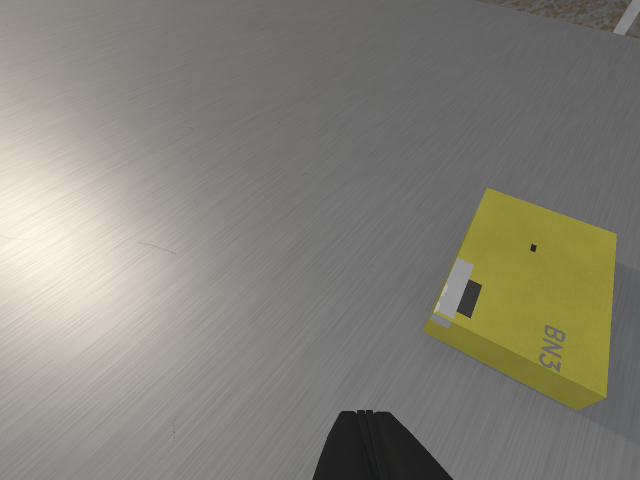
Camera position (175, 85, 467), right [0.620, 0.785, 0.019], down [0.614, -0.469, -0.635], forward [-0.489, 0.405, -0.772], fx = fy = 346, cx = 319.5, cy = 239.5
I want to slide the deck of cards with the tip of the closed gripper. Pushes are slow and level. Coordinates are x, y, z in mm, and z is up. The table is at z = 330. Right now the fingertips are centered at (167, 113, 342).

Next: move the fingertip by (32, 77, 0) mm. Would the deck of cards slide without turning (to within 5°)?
No.

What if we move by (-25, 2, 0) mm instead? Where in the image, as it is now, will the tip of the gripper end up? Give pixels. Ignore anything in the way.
(320, 365)
